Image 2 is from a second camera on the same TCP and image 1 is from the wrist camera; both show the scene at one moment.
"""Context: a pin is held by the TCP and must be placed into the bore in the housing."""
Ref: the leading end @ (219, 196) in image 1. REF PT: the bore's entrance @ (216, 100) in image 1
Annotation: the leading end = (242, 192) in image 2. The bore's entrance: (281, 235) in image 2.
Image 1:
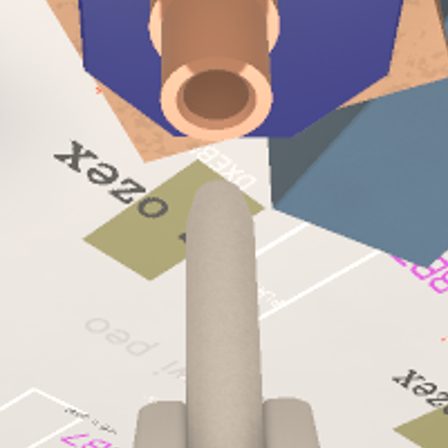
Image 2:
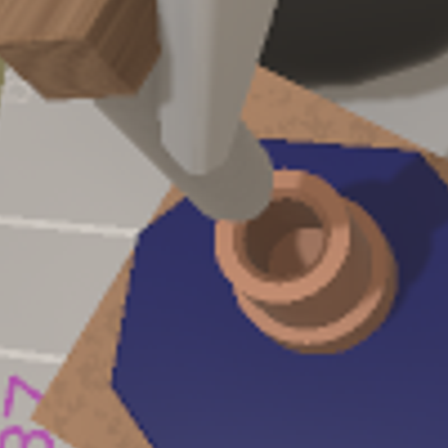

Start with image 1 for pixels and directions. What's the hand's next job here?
It's lined up and straight, so slide it straight in.
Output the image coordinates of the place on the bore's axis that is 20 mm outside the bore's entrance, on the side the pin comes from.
(218, 194)
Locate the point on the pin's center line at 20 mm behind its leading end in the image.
(221, 303)
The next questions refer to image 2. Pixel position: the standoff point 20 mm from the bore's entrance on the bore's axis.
(243, 192)
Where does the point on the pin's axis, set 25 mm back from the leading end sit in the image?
(184, 125)
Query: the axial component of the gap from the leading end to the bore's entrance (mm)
20.1
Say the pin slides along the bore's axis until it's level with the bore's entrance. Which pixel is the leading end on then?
(280, 235)
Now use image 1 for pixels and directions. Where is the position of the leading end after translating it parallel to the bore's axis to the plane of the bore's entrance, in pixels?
(216, 101)
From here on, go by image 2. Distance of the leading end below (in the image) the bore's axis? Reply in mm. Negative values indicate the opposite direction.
+0.1
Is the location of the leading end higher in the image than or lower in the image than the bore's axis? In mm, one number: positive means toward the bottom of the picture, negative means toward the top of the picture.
+0.1
